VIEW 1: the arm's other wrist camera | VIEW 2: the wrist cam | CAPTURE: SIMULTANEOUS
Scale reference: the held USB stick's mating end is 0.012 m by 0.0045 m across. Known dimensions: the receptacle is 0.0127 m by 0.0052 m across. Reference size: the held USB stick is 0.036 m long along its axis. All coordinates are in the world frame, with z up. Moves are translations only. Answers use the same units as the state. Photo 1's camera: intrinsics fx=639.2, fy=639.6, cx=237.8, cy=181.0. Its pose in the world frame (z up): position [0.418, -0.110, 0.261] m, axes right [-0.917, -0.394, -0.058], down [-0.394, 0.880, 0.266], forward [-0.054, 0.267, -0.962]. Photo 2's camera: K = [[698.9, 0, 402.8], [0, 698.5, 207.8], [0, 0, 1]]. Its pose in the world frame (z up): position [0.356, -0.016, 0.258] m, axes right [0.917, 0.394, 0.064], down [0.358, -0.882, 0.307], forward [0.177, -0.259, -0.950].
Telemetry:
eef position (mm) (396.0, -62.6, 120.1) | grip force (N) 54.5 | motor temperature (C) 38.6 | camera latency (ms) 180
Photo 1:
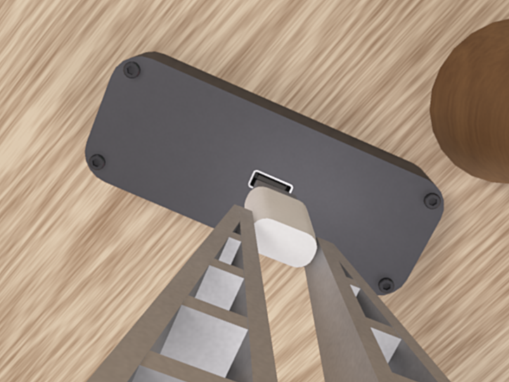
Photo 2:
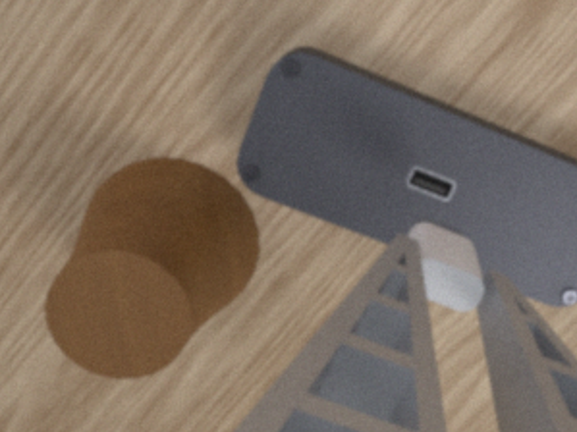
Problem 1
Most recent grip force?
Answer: 54.5 N
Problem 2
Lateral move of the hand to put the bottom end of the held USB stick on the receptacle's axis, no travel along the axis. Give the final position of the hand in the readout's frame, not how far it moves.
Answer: (394.9, -57.7, 120.1)
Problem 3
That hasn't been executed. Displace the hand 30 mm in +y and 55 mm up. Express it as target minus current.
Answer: (0.0, 30.0, 55.0)
